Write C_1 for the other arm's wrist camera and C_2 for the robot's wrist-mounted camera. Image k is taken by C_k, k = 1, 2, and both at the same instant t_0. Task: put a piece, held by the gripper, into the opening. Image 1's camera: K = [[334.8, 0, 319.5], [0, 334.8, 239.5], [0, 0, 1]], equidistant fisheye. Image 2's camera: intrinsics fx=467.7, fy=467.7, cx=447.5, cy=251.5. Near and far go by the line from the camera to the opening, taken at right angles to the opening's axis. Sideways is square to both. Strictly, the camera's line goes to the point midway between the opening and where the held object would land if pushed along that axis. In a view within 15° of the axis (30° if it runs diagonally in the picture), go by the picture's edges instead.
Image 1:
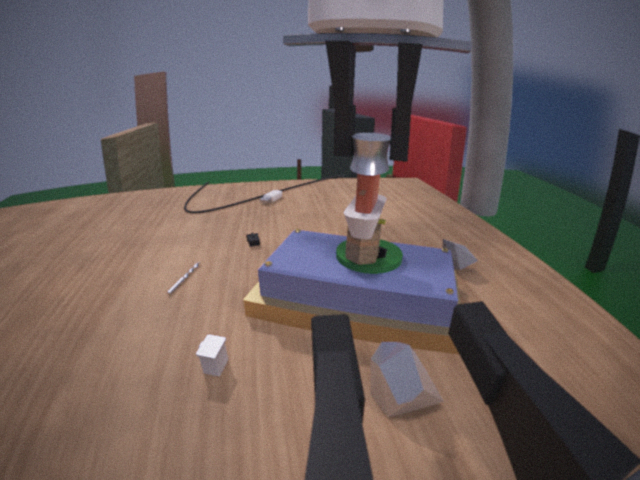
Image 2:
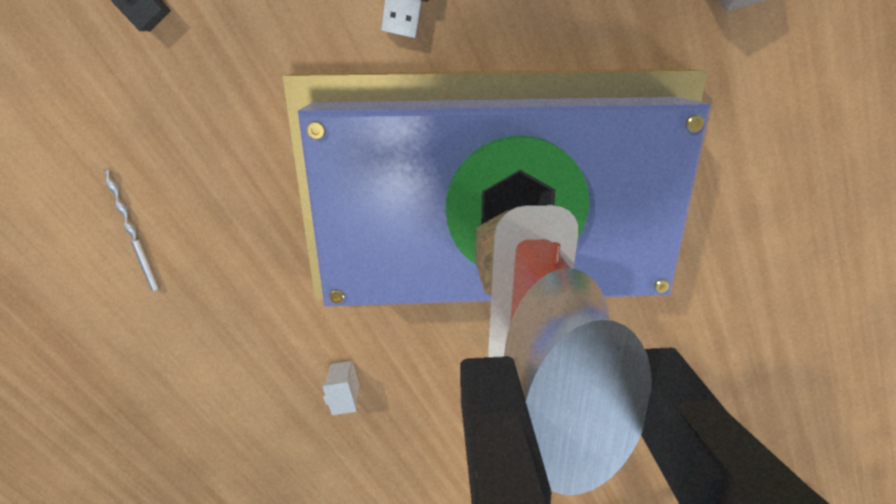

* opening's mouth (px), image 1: (369, 251)
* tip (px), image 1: (361, 256)
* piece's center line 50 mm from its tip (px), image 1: (368, 184)
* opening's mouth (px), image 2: (517, 210)
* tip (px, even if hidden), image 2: (505, 242)
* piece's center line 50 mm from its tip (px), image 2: (543, 325)
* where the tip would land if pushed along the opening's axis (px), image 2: (505, 242)
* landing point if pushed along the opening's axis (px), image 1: (361, 257)

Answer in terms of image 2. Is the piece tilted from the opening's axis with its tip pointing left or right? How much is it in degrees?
left, 1°

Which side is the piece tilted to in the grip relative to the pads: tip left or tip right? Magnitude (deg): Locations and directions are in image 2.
left, 1°

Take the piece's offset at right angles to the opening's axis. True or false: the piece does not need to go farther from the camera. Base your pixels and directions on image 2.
True

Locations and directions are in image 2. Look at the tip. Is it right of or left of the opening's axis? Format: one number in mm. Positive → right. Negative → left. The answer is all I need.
-8.1

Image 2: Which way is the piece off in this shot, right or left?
It's off to the left.

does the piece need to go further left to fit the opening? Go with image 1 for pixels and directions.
no

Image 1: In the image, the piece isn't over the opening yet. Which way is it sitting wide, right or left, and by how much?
Left, 5.0 mm

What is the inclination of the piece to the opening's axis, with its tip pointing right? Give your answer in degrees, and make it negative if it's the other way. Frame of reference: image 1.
-1

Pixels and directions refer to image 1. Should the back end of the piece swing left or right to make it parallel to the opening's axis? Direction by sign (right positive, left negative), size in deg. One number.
-1
